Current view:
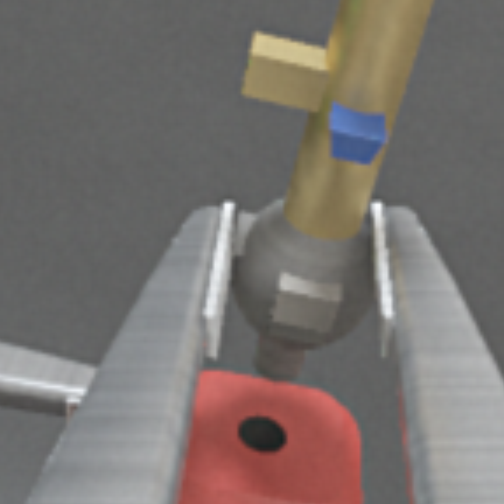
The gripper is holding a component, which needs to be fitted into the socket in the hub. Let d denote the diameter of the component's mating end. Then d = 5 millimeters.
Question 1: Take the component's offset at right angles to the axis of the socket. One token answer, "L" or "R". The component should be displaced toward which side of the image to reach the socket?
R
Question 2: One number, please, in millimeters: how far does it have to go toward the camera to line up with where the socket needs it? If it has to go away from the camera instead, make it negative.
+3 mm
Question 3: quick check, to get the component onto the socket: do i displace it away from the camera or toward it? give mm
toward the camera, 3 mm
